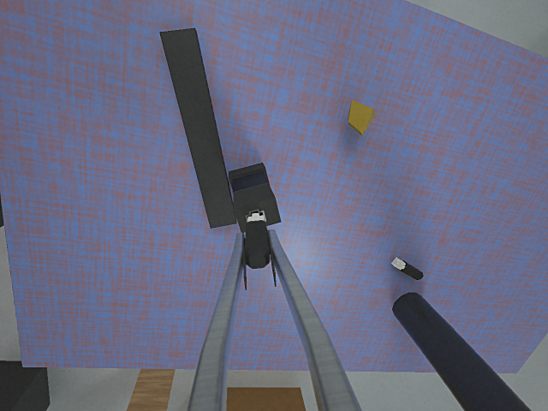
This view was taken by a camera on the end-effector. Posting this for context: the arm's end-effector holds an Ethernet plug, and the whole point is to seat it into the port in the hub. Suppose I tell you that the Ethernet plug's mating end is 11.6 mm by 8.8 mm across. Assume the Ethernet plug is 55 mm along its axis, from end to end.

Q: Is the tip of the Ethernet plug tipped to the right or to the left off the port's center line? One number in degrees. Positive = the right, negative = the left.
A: 4
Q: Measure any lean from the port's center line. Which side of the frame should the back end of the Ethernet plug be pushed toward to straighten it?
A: Right
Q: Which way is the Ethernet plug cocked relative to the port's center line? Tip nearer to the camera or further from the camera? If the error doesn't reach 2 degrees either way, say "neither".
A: neither
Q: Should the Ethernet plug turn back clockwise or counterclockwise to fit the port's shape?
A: counterclockwise
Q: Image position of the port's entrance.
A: [255, 218]
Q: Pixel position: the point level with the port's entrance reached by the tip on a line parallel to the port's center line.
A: [255, 218]
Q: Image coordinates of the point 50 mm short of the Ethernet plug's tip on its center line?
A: [257, 256]
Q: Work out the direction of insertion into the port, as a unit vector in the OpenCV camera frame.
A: [-0.16, -0.36, 0.92]
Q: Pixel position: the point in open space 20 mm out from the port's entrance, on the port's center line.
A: [258, 230]
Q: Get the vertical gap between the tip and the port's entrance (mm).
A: 3 mm
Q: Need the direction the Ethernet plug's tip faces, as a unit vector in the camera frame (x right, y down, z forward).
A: [-0.08, -0.36, 0.93]
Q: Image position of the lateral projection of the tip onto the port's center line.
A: [256, 219]
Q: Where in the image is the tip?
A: [256, 219]
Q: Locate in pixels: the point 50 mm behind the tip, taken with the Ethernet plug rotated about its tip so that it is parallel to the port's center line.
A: [264, 256]
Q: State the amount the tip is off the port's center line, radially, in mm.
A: 0 mm
